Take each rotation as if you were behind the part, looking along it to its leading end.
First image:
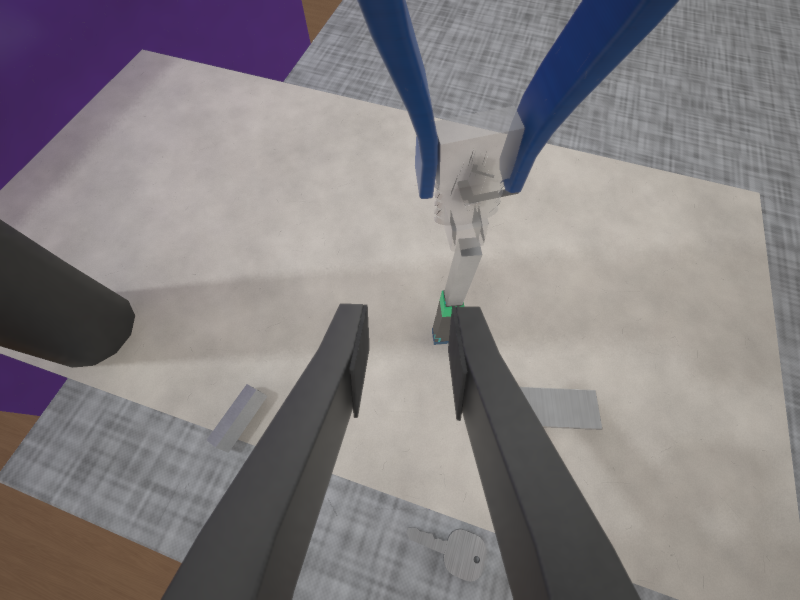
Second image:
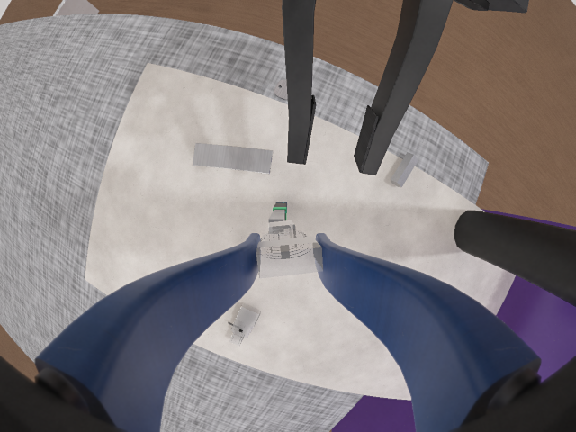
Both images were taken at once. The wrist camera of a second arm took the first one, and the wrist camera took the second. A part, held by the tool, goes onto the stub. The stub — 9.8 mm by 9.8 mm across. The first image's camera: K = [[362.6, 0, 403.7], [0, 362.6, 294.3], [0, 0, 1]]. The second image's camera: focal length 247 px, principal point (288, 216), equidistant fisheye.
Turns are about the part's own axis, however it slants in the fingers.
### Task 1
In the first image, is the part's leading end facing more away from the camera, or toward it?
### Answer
Away
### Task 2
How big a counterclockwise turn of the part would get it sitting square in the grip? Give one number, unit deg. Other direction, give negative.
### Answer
-5
